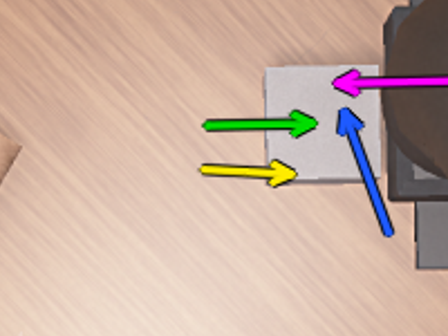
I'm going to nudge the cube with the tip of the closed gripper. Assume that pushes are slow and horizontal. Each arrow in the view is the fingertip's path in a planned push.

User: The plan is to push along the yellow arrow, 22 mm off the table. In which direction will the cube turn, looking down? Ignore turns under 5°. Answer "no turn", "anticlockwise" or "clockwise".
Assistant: anticlockwise

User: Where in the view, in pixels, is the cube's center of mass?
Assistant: (320, 126)

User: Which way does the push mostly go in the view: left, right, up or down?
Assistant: right

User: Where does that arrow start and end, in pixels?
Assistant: From (203, 169) to (291, 174)
